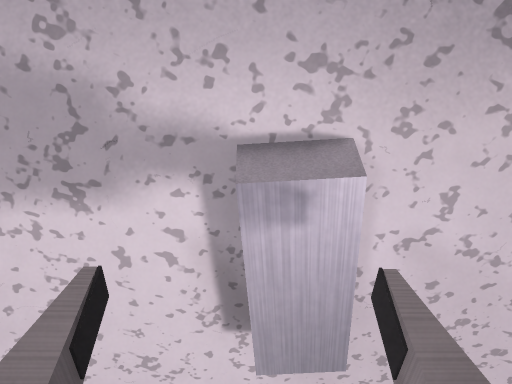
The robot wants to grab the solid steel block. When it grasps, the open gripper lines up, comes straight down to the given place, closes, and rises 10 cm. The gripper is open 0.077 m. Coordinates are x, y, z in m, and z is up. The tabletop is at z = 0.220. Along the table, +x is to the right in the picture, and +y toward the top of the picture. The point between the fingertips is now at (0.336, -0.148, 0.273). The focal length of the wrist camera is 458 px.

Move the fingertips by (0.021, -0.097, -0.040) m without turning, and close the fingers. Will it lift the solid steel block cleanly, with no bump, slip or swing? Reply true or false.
false

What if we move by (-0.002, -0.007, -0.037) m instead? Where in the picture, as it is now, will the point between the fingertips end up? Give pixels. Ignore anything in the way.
(237, 216)

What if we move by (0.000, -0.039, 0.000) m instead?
(243, 360)

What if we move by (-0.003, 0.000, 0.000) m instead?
(229, 281)

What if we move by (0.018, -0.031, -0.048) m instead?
(287, 243)
